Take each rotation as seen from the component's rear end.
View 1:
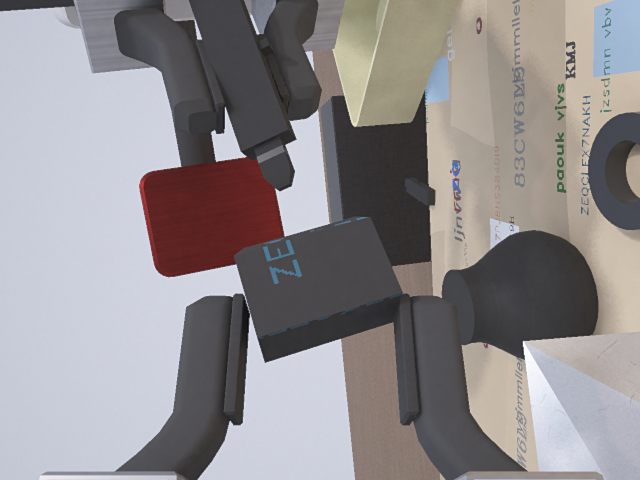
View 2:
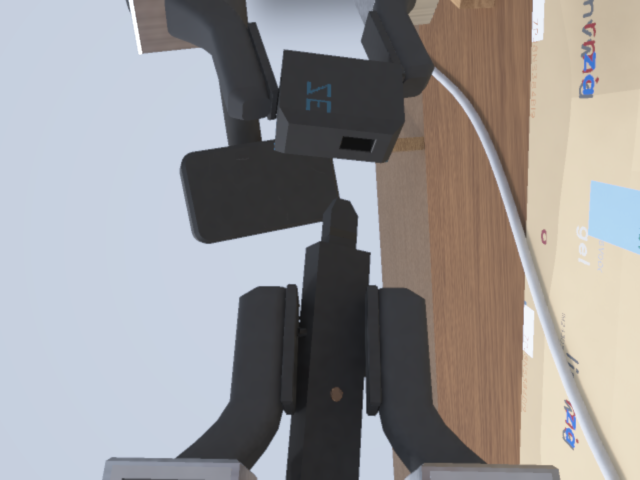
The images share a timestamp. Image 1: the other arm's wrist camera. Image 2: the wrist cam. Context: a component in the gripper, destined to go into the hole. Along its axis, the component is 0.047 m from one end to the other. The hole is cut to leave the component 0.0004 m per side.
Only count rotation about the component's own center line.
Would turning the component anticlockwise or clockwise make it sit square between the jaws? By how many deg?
Anticlockwise, 29°
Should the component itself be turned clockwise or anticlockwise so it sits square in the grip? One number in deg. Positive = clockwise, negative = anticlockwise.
-29
